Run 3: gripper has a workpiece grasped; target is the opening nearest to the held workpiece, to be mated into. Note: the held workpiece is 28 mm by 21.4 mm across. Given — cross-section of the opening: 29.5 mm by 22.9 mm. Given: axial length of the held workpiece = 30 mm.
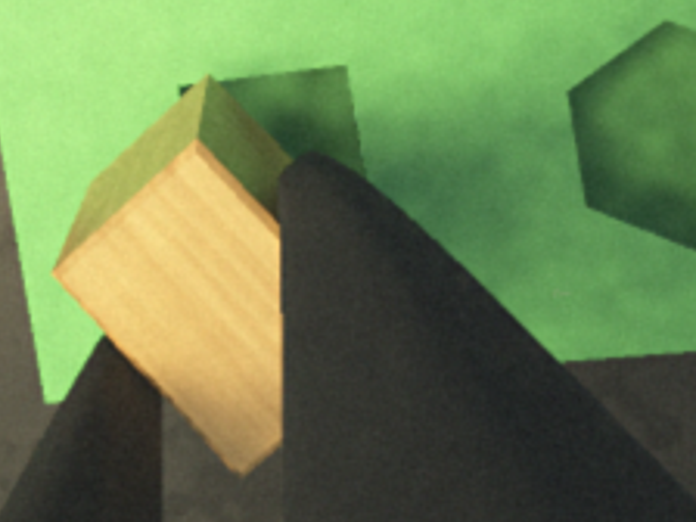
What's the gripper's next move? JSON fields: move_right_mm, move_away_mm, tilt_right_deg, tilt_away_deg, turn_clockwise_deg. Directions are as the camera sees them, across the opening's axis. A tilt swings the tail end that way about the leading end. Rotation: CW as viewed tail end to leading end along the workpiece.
{"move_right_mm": 6.9, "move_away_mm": 0.0, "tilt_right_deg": 0, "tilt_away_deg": 1, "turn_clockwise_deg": 35}
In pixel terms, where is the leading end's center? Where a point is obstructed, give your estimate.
[226, 206]
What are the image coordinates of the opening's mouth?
[279, 182]
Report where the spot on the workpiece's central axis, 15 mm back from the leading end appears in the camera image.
[222, 254]
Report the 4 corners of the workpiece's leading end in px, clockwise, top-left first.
[100, 180], [208, 80], [355, 233], [243, 332]
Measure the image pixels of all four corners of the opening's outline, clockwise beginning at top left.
[177, 85], [346, 64], [383, 280], [213, 296]
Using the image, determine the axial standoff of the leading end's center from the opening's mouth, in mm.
10
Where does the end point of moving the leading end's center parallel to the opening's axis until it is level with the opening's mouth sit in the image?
[227, 179]
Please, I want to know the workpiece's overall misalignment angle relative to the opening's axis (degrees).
0.9
